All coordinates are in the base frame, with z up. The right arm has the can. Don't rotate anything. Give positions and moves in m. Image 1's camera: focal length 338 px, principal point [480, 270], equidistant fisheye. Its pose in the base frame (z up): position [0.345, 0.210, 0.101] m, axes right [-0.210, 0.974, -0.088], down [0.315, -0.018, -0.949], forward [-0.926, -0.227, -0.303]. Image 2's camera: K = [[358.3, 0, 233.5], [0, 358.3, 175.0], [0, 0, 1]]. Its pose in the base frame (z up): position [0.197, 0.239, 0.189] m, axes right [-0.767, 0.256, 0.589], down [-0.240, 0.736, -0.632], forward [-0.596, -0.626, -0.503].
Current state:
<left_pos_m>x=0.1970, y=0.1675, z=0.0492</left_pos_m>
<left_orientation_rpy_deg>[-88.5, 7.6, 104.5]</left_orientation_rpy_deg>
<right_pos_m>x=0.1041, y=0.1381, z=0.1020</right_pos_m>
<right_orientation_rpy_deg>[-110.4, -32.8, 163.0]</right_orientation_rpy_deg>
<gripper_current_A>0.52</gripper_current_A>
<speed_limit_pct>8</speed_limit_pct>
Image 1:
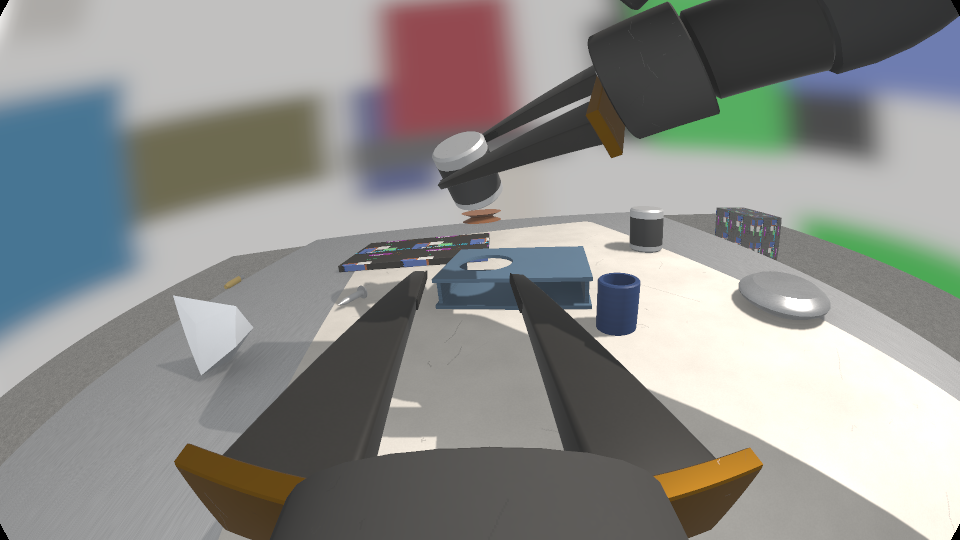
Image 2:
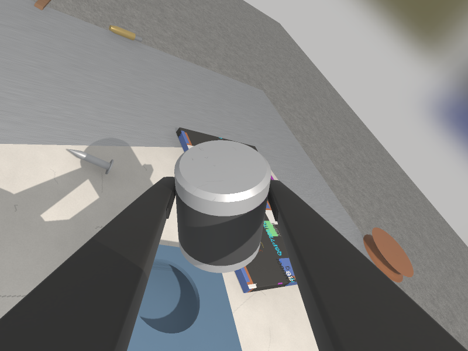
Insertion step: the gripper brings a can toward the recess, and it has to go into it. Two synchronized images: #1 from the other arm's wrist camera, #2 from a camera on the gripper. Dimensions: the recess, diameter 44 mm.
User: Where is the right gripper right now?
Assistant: x=0.1041, y=0.1381, z=0.1020
